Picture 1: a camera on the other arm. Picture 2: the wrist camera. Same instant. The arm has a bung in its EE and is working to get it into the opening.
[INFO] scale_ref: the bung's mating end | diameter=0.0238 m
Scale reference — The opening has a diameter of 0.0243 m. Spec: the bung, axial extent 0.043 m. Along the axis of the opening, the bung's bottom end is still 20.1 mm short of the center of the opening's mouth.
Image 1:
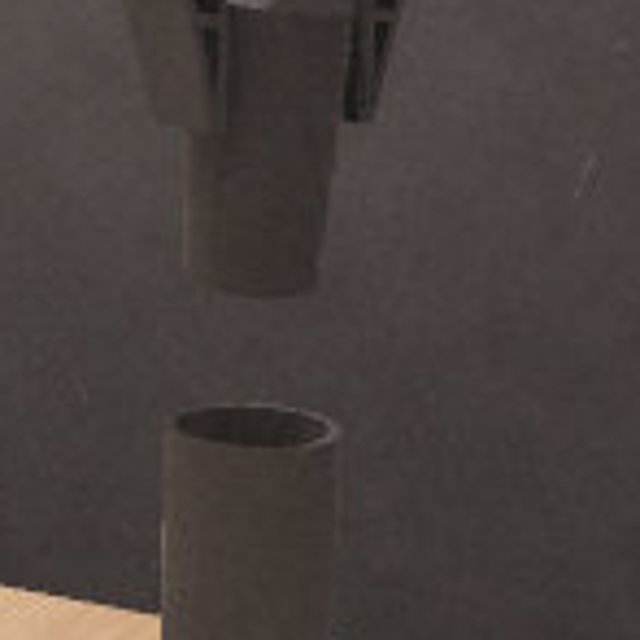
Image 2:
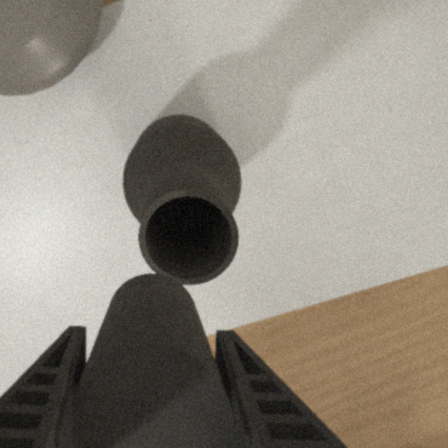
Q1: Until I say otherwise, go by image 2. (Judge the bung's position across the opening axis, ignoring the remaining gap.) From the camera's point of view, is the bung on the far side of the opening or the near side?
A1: The far side
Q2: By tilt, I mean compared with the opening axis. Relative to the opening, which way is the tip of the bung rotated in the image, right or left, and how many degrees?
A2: Left, 2 degrees
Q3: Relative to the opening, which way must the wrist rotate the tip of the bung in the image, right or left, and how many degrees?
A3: Right, 2 degrees
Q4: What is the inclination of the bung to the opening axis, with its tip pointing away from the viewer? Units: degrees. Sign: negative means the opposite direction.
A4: 6
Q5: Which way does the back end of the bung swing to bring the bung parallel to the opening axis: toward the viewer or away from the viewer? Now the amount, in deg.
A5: 6 deg away
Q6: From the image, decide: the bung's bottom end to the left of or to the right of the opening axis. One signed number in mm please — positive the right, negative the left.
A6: -9.5
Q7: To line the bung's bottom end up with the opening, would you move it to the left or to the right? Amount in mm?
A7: 9.5 mm right
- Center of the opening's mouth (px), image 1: [253, 425]
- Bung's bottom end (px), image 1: [251, 277]
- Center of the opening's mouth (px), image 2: [188, 238]
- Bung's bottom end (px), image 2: [152, 317]
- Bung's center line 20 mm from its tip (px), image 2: [151, 355]
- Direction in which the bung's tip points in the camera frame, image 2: [0.07, -0.05, 1.00]
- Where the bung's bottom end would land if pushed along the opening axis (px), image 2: [154, 283]
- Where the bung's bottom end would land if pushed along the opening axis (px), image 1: [247, 399]
